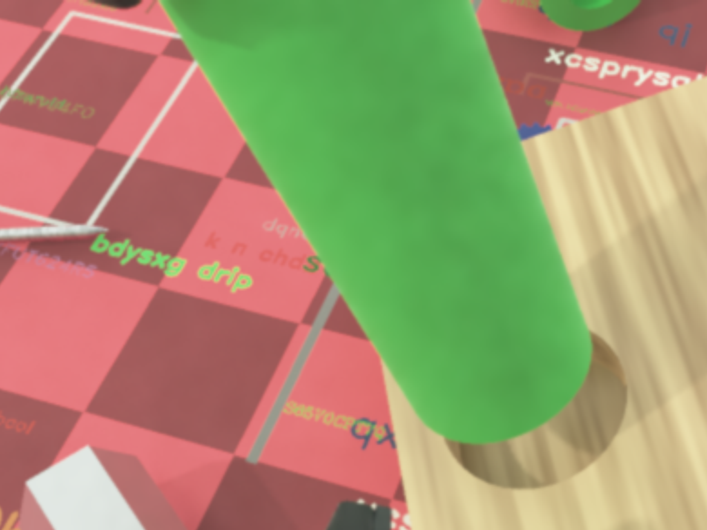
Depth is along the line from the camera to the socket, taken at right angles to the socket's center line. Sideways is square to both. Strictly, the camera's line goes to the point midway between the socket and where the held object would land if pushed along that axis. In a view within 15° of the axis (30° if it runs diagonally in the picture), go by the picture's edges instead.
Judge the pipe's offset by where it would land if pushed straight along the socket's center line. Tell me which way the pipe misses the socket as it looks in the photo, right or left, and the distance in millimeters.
Left, 2.4 millimeters

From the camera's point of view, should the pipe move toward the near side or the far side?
Toward the near side.

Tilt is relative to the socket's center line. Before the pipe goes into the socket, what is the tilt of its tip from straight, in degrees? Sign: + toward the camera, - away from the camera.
+8°

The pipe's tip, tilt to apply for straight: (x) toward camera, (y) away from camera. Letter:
y
